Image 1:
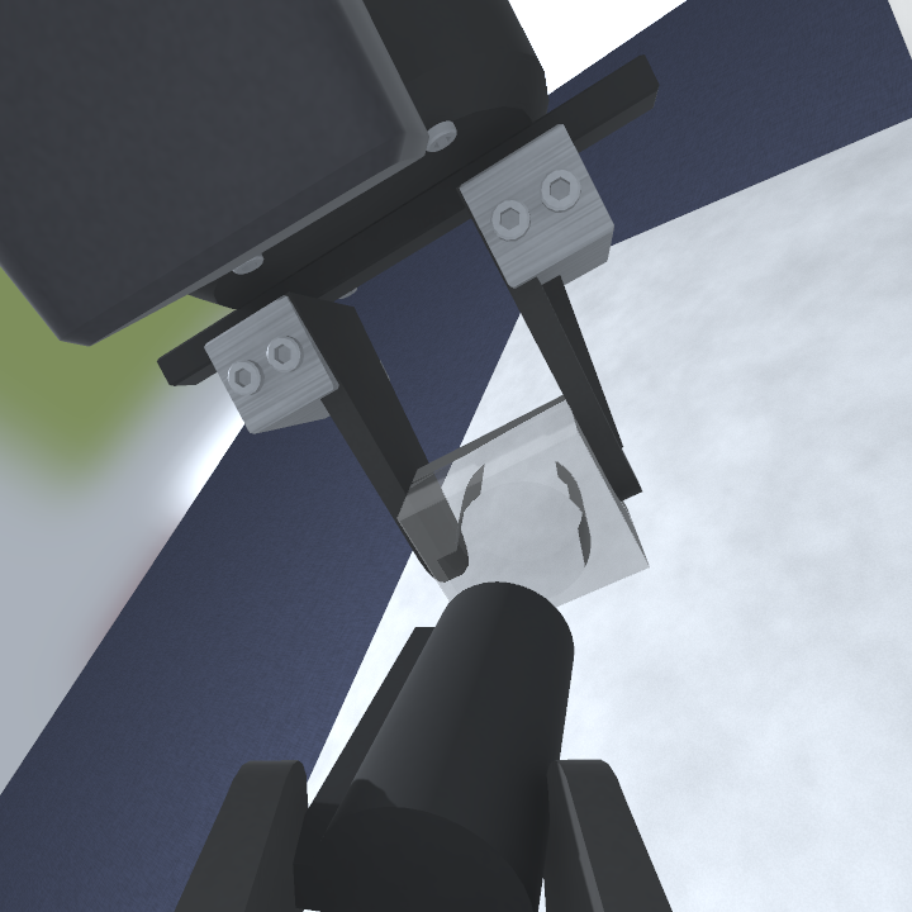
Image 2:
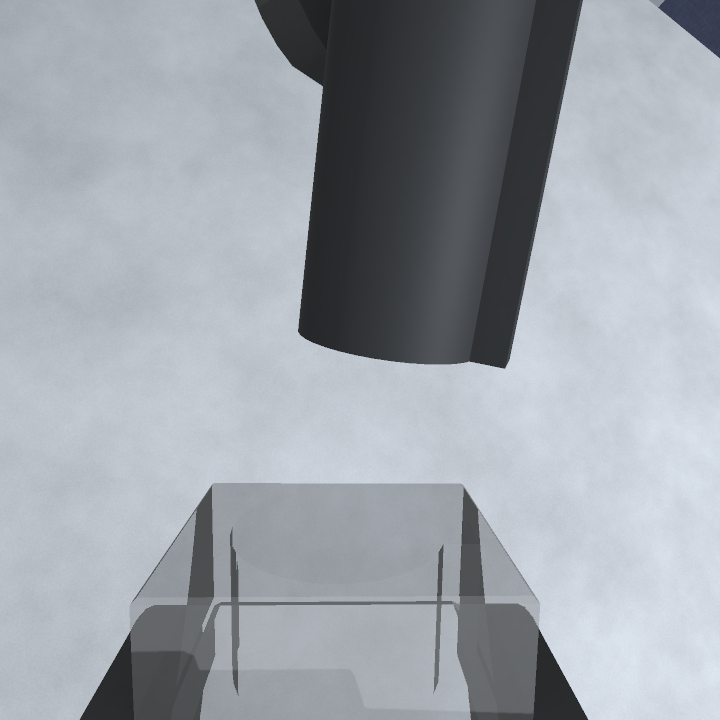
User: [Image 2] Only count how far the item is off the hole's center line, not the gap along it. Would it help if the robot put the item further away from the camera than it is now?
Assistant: No

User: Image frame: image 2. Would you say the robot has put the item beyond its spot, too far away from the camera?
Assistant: Yes

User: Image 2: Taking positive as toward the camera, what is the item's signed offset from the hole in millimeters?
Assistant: -4.0 mm

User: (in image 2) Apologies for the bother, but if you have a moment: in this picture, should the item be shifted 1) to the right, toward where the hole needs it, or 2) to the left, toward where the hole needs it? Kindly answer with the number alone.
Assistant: 2

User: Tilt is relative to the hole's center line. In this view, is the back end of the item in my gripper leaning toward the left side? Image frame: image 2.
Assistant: No

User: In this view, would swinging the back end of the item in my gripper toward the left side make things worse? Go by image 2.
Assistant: No

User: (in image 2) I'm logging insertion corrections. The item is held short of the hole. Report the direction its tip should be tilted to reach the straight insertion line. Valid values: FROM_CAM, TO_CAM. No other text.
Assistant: TO_CAM
